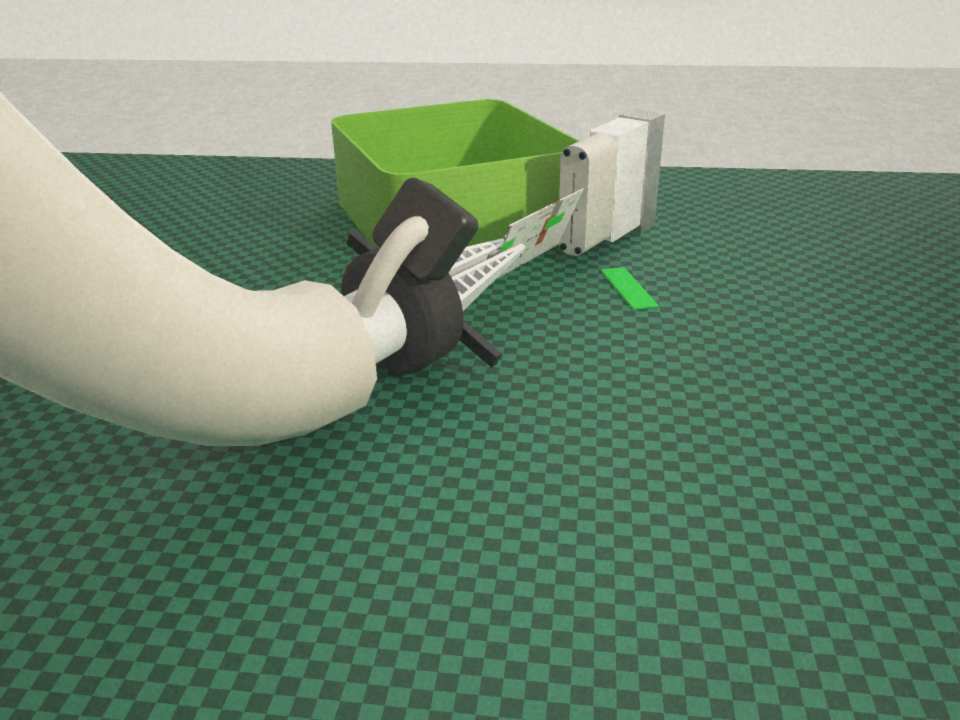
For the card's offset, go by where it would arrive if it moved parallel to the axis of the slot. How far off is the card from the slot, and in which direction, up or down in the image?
5 mm down
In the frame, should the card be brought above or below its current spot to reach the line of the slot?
Above
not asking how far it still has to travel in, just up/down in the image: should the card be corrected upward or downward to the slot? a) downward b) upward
b
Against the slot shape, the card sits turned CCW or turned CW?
CW
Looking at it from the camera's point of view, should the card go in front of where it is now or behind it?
front
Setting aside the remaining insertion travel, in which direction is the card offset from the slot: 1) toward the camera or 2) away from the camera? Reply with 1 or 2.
2
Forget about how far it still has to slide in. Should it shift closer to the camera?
Yes
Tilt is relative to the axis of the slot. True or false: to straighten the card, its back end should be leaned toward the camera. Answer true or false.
true
